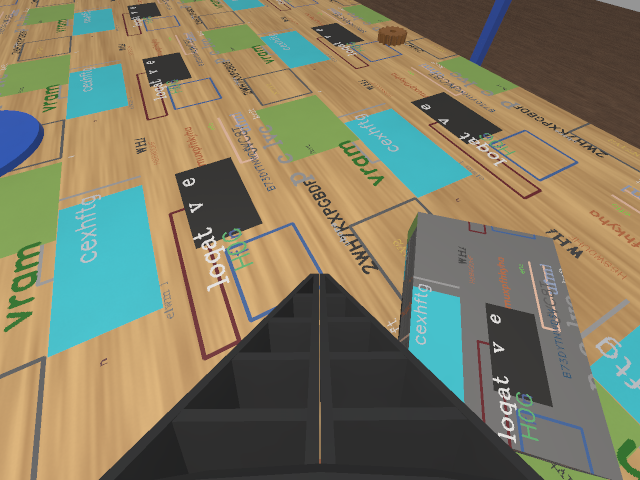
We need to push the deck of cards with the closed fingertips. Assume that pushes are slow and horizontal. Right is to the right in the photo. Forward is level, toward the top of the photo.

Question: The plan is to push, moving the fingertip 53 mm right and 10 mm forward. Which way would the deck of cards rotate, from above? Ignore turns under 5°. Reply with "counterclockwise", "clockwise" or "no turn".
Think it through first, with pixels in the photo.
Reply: The push goes from (319, 284) to (435, 264).
In the photo, it goes mostly right.
The center of mass is at (480, 316). Projected to the push's height, it's at (484, 313).
The push's line passes above the center of mass.
Pushing right, above the center of mass, turns it clockwise.
Answer: clockwise

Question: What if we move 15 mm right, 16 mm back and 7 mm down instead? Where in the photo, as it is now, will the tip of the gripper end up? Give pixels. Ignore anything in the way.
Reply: (355, 327)

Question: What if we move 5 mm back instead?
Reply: (319, 294)

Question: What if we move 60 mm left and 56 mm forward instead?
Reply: (210, 189)

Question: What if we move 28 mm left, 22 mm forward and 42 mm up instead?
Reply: (236, 174)
